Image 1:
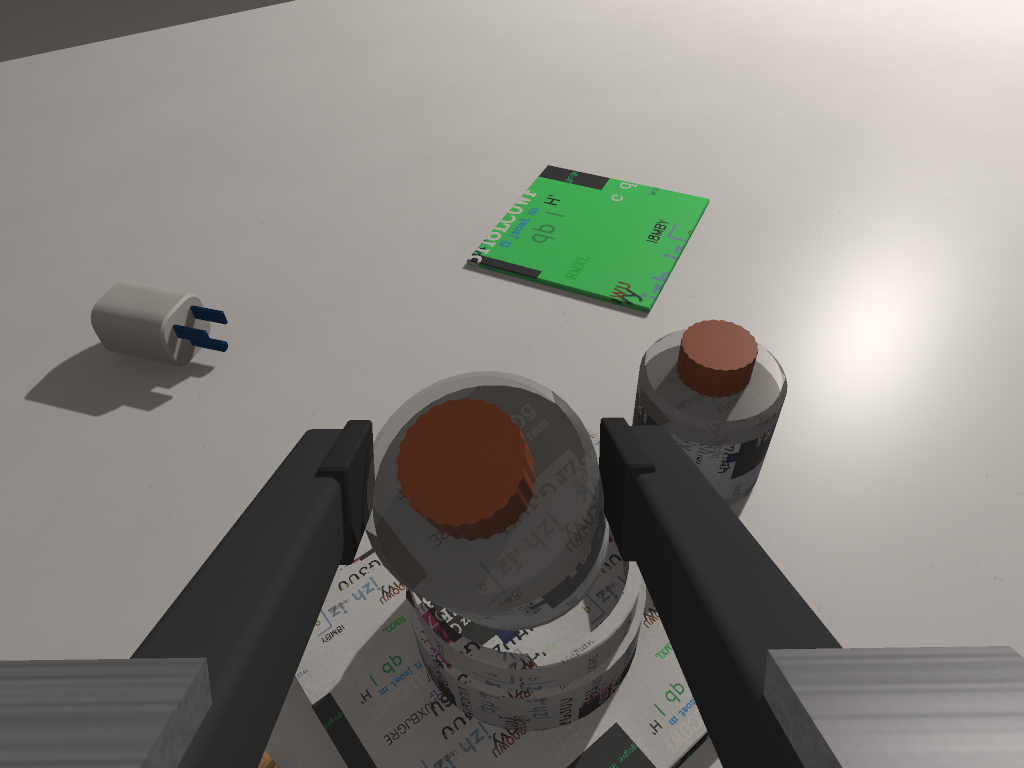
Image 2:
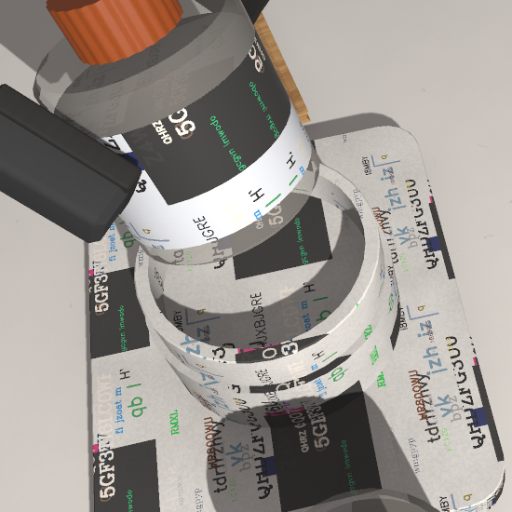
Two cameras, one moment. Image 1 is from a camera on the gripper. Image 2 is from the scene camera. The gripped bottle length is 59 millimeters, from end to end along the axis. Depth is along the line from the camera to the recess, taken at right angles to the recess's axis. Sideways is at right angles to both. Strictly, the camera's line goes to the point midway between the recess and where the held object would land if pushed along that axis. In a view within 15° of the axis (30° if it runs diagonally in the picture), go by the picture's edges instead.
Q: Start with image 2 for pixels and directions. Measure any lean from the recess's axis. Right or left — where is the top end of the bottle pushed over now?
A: It is pushed over to the left.
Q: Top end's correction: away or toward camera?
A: toward
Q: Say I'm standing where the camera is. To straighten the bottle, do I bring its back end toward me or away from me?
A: Toward
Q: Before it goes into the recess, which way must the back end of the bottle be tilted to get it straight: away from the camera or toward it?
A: The back end must be tilted 21° toward the camera.
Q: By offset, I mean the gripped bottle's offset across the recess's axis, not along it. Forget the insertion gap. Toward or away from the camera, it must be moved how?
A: Toward the camera
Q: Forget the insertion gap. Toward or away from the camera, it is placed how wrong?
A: Too far away from the camera
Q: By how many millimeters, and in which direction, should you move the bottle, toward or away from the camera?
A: 4.4 mm toward the camera
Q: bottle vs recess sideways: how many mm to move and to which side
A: 0.8 mm, right
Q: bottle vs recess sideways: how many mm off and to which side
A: 0.8 mm, left
